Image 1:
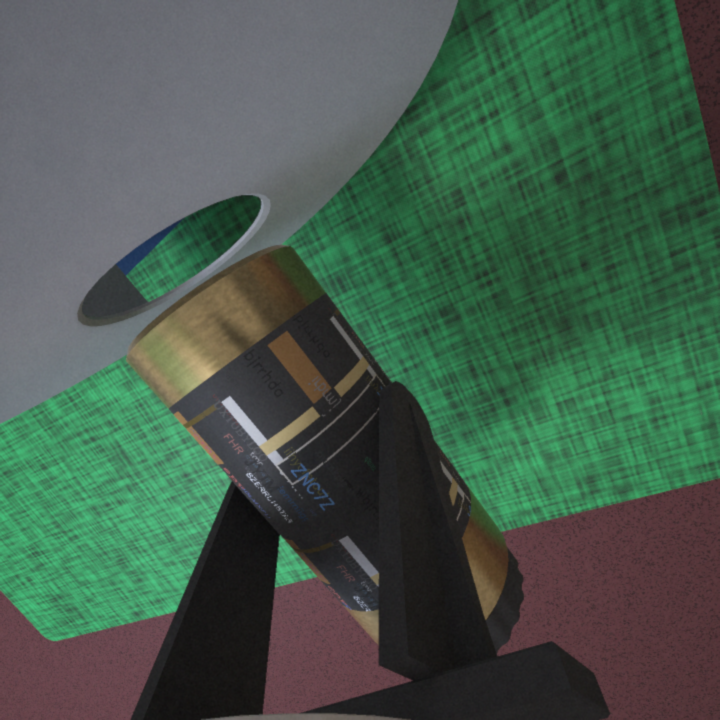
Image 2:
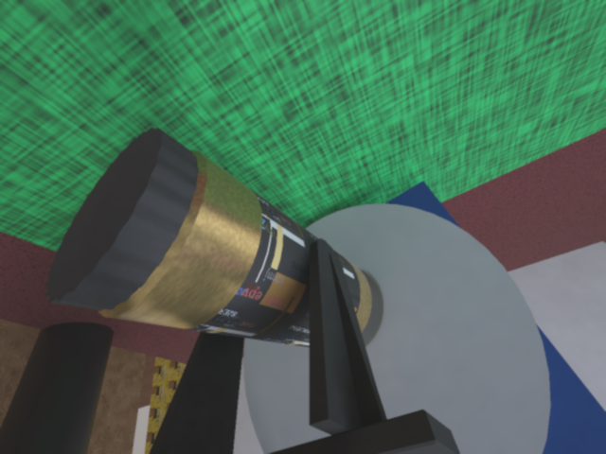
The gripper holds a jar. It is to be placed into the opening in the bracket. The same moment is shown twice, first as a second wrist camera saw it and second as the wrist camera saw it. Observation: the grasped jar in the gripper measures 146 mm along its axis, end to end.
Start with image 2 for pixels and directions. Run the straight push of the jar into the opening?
Yes. It's lined up and straight, so slide it straight in.
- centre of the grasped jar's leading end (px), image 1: [212, 299]
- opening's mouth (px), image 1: [184, 262]
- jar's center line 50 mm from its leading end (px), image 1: [306, 416]
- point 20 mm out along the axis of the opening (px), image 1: [225, 313]
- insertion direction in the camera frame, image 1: [-0.59, -0.79, -0.19]
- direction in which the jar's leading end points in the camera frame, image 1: [-0.58, -0.79, -0.19]
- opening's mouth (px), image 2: [339, 305]
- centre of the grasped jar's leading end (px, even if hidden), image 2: [330, 301]
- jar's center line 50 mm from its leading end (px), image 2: [288, 283]
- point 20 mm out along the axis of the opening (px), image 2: [325, 299]
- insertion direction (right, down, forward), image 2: [0.57, 0.41, 0.71]
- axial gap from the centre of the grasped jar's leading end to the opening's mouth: 0.0140 m
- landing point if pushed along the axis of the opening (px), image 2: [339, 305]
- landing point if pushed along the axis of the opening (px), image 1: [183, 263]
